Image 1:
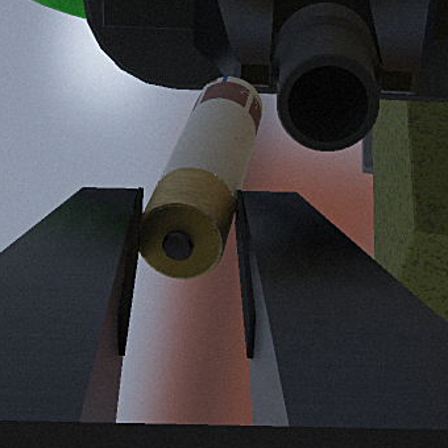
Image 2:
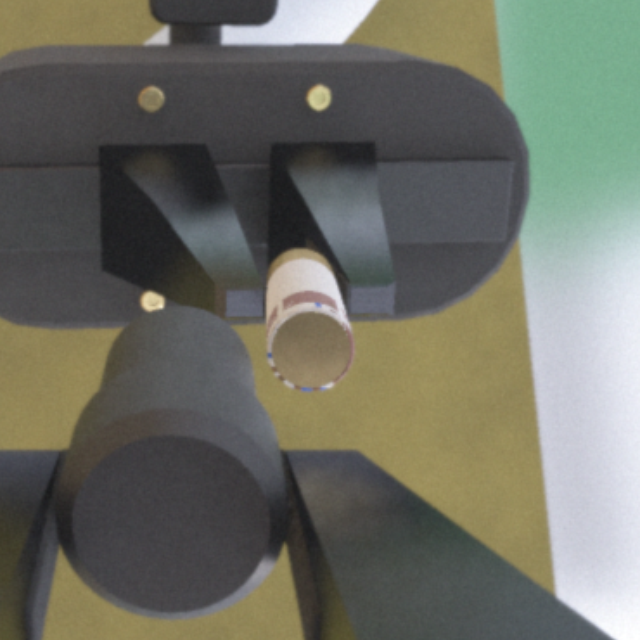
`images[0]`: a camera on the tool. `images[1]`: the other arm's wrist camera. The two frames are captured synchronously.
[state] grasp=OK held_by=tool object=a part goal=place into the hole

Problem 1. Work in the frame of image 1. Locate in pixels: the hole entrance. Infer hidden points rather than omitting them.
[327, 104]
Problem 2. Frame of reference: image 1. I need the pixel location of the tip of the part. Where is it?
[230, 106]
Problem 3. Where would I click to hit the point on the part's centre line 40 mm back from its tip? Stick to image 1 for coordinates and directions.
[185, 226]
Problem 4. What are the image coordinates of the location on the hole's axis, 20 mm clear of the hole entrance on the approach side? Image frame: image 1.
[330, 144]
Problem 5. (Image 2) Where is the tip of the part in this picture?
[310, 350]
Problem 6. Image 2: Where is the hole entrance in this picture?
[178, 376]
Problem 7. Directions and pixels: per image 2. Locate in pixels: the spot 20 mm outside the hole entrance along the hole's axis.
[181, 326]
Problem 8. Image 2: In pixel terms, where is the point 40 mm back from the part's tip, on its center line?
[300, 287]
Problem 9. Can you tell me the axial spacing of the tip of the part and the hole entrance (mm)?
7 mm
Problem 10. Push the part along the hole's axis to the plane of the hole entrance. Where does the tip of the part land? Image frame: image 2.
[316, 370]
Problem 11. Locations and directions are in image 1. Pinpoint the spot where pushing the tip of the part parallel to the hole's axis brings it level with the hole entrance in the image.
[233, 93]
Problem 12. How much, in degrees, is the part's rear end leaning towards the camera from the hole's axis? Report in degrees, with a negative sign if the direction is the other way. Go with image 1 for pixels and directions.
-4
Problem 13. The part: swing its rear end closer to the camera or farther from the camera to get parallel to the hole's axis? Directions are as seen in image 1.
Closer
